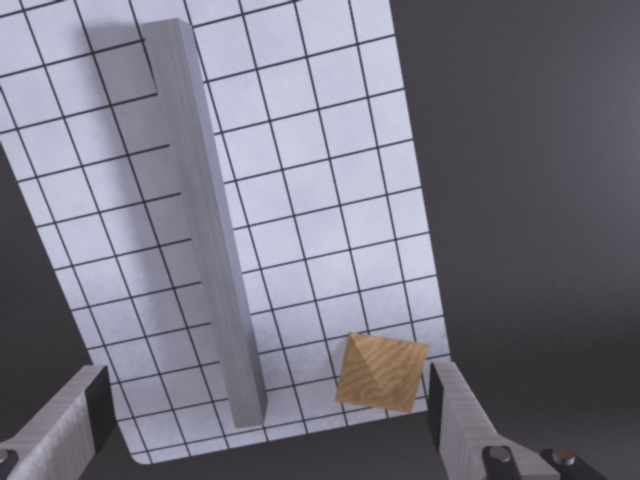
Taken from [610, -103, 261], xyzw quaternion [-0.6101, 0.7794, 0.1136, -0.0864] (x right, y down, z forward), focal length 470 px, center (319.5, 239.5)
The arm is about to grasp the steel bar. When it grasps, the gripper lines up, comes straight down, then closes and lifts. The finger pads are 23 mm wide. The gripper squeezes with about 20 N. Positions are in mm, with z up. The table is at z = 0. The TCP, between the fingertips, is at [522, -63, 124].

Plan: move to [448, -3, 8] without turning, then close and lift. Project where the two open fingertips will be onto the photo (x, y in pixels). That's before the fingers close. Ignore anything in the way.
[143, 403] and [314, 402]

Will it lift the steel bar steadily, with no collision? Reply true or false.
false
